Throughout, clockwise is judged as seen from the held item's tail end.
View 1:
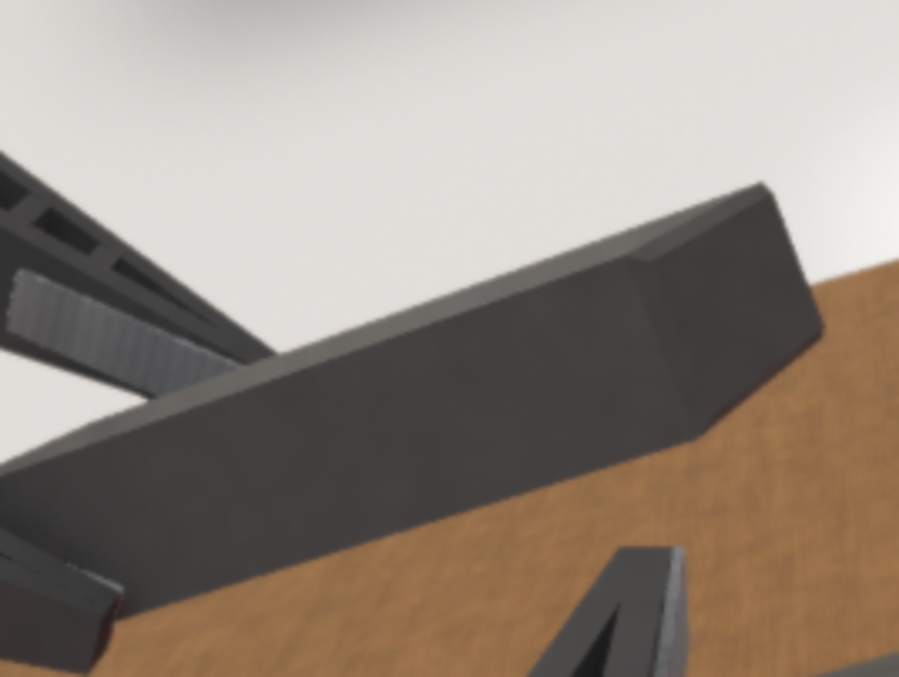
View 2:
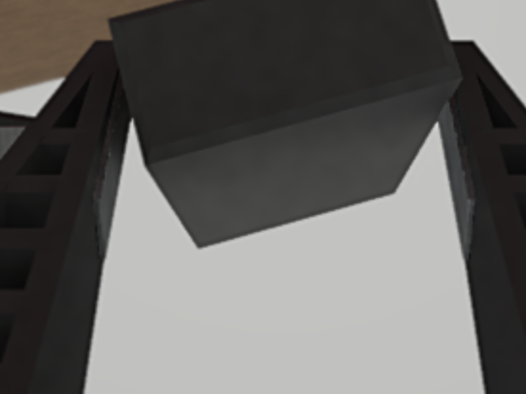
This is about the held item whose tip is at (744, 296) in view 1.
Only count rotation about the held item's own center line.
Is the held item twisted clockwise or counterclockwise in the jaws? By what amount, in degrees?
16° counterclockwise
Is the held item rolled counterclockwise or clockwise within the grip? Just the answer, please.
Counterclockwise
